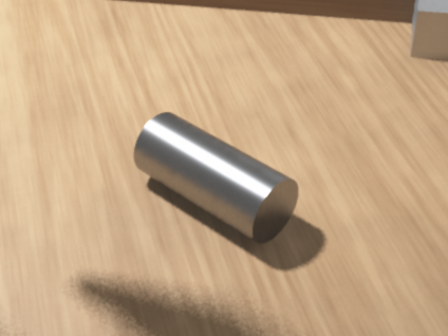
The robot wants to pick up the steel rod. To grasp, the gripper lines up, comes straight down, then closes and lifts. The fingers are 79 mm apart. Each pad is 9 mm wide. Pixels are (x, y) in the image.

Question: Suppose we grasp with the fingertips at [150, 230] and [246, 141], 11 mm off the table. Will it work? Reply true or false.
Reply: true
